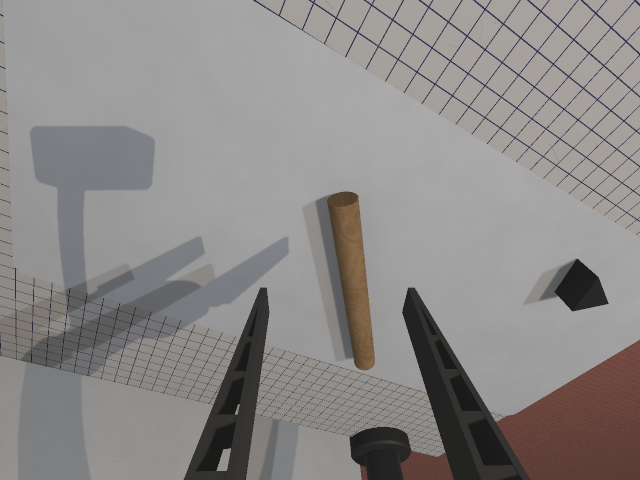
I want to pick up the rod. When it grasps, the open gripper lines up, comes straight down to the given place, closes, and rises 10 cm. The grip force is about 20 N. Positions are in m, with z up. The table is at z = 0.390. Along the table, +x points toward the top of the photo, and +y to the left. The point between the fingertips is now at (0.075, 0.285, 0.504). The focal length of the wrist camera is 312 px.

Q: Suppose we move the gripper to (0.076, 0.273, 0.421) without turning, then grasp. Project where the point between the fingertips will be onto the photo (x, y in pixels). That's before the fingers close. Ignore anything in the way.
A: (346, 211)

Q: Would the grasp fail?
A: Yes.

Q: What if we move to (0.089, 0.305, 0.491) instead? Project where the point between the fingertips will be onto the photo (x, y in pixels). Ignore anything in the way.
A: (295, 261)

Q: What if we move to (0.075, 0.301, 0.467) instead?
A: (304, 254)

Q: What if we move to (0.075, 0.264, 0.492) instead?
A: (377, 283)

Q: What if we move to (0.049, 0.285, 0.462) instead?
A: (331, 281)

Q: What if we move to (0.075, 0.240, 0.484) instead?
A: (421, 271)

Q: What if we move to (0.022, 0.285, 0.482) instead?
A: (332, 335)

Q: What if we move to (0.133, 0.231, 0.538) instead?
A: (549, 236)

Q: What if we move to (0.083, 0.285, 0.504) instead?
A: (337, 288)
